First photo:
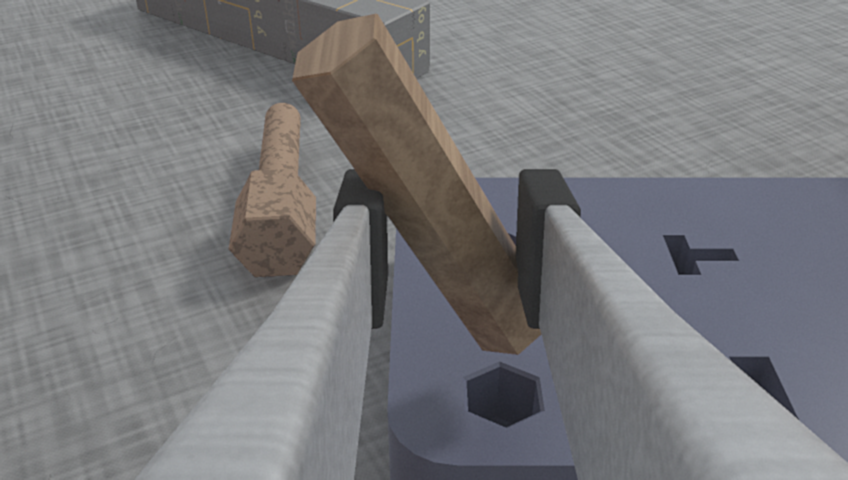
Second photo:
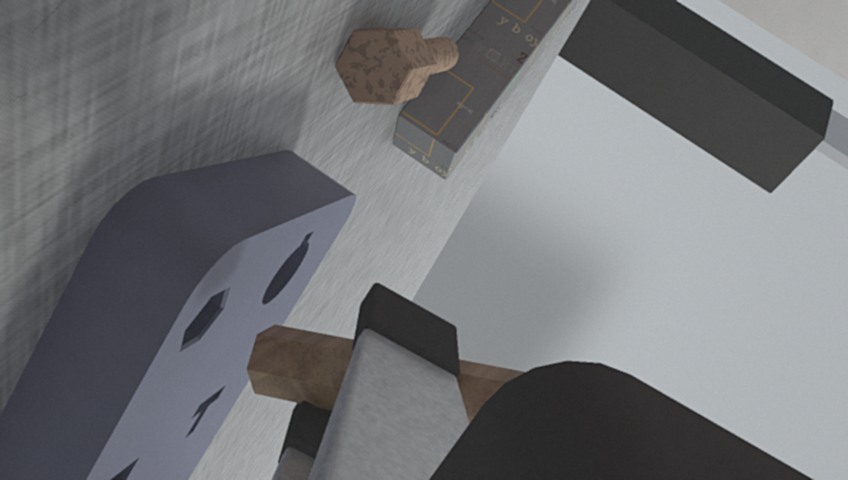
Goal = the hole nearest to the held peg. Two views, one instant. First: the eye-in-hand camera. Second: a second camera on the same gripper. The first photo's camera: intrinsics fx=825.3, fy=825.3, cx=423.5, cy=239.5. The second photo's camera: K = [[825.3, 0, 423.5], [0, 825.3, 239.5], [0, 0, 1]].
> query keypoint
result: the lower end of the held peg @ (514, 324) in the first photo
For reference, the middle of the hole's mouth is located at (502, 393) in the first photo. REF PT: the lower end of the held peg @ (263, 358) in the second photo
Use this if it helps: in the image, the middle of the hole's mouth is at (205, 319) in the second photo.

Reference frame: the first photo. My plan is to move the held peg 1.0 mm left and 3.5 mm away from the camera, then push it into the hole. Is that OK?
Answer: No. That move goes the wrong way. Swing the held peg's back end 26° right and 9° away from the camera, pivoting on its leading end. Shift the held peg 1.0 mm left and 3.5 mm toward the camera. Then push it straight in.
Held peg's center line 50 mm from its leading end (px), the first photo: (365, 93)
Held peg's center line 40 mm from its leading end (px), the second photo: (458, 397)
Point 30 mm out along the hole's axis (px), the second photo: (330, 409)
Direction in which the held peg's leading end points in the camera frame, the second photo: [-0.95, -0.14, 0.28]
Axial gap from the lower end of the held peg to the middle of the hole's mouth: 13.2 mm
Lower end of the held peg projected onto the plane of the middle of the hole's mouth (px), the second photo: (210, 320)
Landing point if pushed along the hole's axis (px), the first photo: (509, 379)
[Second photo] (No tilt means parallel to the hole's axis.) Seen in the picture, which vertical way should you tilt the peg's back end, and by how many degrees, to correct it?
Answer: Down, 21°
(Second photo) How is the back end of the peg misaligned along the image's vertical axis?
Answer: Tilted up
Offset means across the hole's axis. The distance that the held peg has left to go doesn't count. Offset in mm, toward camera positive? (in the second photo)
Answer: -3.6 mm
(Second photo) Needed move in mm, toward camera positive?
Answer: 3.6 mm
